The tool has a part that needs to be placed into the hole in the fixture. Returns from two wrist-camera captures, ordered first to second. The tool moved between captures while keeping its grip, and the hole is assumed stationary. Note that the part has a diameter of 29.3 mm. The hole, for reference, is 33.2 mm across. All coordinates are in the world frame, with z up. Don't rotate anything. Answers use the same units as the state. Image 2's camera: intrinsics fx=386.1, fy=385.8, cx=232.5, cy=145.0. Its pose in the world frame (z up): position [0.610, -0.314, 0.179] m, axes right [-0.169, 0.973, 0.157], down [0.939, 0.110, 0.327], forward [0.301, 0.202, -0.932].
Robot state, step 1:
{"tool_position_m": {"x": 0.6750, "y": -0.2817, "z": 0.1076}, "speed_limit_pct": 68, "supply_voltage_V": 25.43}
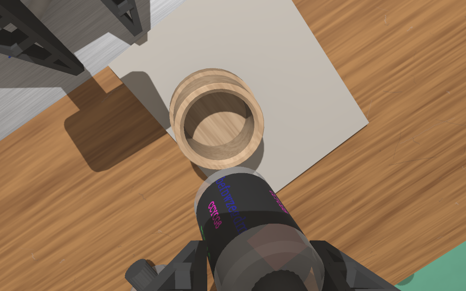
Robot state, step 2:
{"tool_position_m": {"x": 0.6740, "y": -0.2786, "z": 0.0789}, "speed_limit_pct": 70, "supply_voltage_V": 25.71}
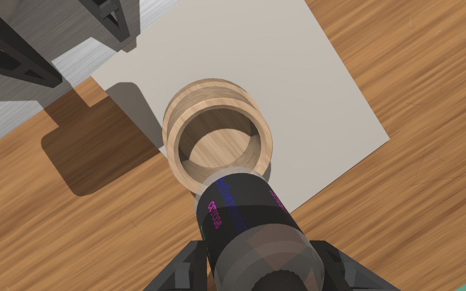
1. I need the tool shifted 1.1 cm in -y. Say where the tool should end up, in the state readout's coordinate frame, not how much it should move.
{"x": 0.6740, "y": -0.2896, "z": 0.0789}

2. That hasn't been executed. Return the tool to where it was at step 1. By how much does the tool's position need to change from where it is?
{"x": 0.0010, "y": -0.0031, "z": 0.0287}
